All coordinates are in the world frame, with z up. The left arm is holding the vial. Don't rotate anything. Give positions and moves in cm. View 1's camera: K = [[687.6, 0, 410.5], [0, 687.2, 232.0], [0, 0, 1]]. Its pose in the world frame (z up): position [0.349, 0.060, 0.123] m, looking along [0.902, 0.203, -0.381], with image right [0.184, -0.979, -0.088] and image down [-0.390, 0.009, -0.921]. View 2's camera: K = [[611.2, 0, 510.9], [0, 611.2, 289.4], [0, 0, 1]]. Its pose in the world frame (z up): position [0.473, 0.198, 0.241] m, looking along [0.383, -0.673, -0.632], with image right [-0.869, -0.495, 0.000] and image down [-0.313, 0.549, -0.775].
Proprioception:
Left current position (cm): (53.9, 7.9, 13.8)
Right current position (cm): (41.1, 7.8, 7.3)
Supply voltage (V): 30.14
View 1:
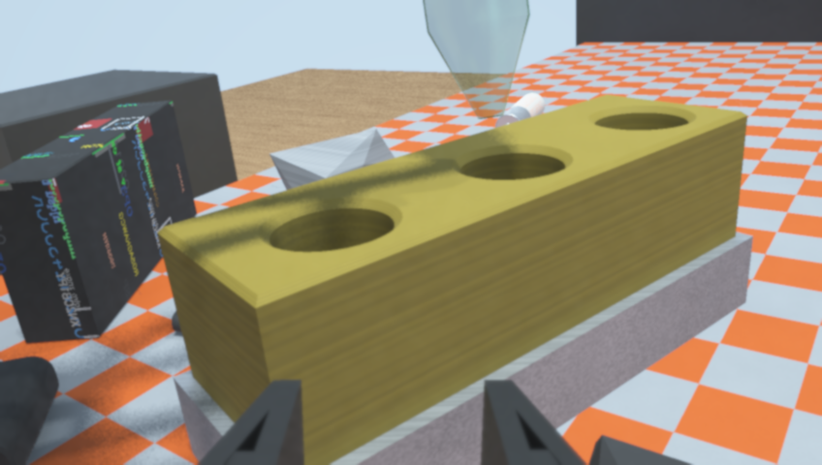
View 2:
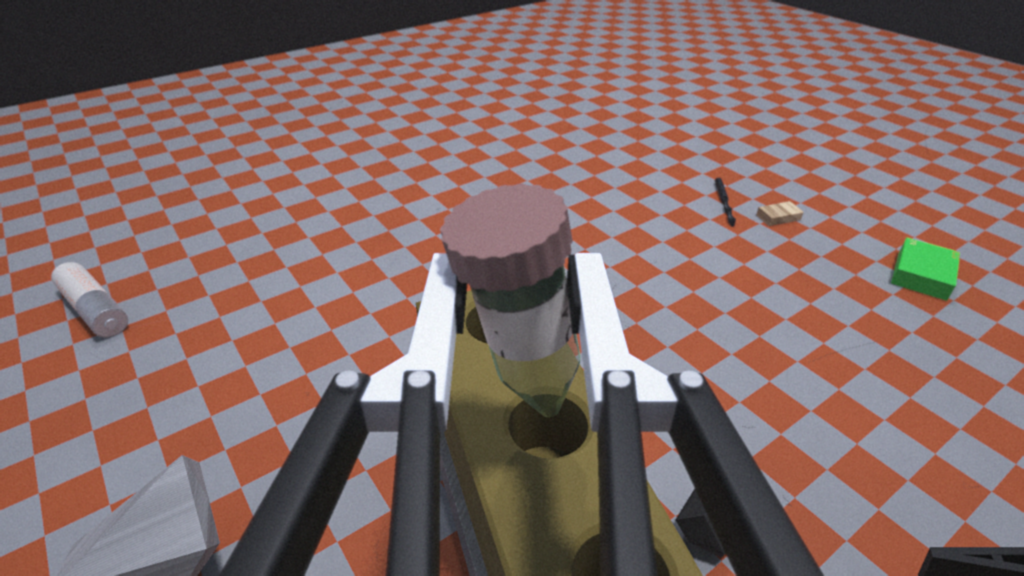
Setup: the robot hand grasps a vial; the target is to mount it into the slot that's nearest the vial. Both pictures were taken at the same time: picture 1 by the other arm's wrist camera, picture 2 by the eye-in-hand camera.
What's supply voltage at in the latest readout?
30.14 V
